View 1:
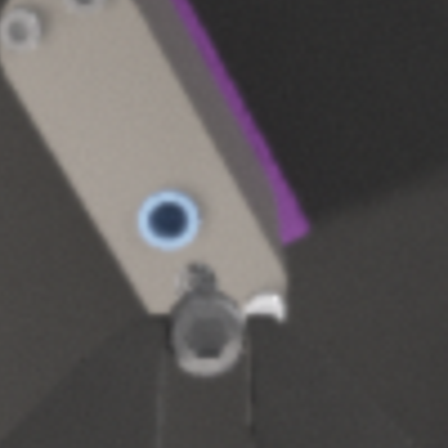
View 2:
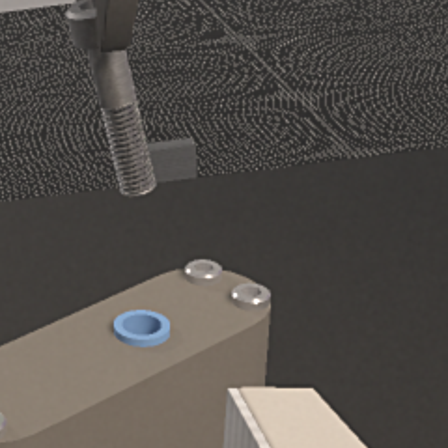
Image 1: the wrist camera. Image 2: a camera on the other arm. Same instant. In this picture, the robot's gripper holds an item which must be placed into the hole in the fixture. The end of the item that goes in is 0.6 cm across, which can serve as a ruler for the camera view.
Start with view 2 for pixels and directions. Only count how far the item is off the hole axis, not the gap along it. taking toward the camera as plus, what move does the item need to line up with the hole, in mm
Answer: +4.3 mm
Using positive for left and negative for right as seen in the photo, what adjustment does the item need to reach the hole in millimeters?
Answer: -1.0 mm
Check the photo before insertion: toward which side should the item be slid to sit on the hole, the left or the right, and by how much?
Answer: The right, 1.0 mm
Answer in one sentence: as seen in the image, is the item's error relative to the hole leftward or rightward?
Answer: Its error is leftward.
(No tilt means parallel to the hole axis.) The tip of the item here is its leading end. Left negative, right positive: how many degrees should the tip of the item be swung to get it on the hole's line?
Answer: -13°
